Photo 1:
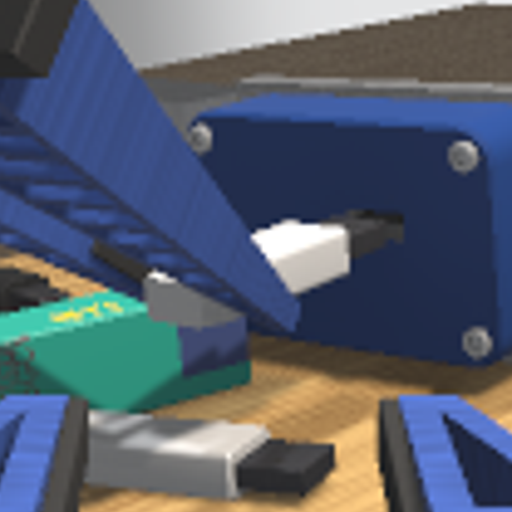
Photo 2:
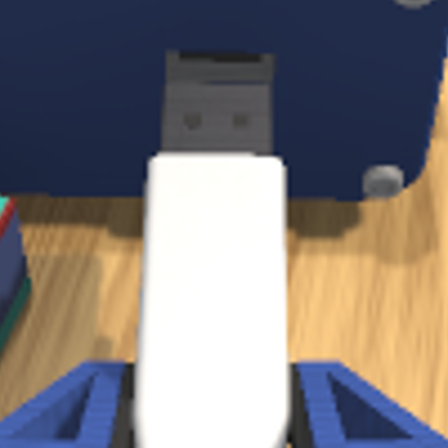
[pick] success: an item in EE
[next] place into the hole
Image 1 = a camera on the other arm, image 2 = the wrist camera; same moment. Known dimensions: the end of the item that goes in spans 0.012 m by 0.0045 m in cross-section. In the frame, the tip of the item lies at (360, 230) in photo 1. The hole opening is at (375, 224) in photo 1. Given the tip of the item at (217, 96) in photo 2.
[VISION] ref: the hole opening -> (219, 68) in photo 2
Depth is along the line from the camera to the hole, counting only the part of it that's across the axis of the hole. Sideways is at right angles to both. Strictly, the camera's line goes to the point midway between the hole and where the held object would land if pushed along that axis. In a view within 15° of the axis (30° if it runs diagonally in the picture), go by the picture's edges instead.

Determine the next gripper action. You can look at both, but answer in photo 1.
It's lined up and straight, so slide it straight in.
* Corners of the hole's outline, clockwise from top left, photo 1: (347, 208), (402, 213), (405, 241), (349, 235)
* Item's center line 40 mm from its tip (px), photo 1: (209, 288)
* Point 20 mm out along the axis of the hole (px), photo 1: (305, 251)
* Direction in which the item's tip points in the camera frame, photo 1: [0.66, -0.14, 0.74]
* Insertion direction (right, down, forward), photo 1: [0.66, -0.14, 0.74]
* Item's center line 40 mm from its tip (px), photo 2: (211, 409)
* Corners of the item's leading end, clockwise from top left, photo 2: (163, 81), (270, 83), (269, 110), (164, 108)
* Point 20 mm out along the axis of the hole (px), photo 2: (217, 205)
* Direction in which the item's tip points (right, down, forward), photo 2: [0.02, -0.72, 0.69]
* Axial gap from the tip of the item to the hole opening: 4 mm
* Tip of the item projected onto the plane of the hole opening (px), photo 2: (217, 68)
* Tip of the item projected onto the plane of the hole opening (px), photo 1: (374, 225)
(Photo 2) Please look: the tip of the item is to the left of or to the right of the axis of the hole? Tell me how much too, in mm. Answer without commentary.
0 mm
